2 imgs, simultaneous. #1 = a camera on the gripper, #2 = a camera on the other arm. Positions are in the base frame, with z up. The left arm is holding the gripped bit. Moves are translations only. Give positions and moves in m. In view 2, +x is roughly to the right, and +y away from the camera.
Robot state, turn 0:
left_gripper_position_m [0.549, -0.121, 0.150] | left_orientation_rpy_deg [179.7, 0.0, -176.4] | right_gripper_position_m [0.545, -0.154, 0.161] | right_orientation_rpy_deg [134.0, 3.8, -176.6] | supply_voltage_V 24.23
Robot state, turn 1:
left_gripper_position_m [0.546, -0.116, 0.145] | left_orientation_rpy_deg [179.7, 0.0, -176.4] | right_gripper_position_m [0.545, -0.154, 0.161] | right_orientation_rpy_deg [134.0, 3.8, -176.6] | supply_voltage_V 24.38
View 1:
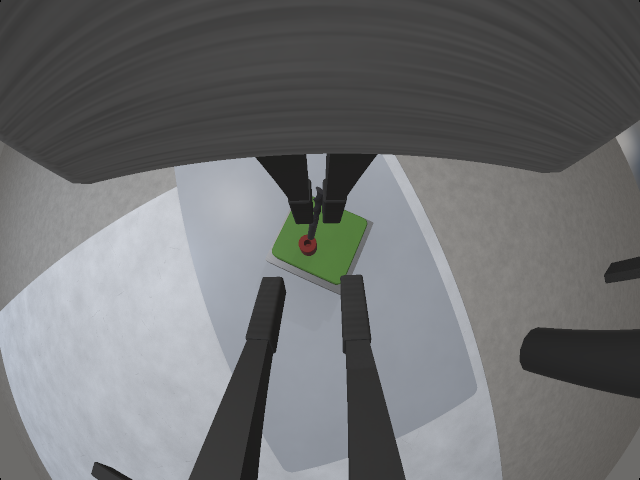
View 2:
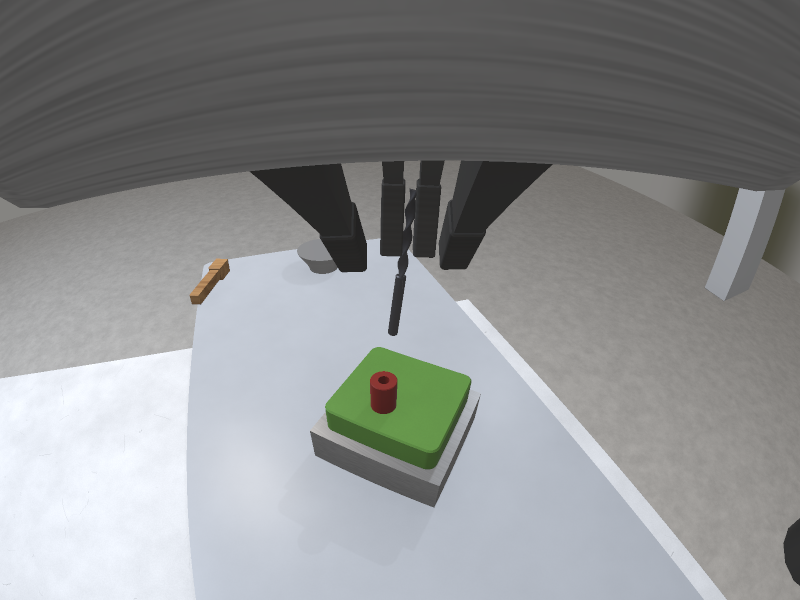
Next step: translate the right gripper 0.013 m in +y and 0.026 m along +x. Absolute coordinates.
[0.571, -0.141, 0.161]
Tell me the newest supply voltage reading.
24.38 V
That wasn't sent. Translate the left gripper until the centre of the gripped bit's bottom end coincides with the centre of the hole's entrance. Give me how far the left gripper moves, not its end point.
[-0.004, 0.002, -0.035]
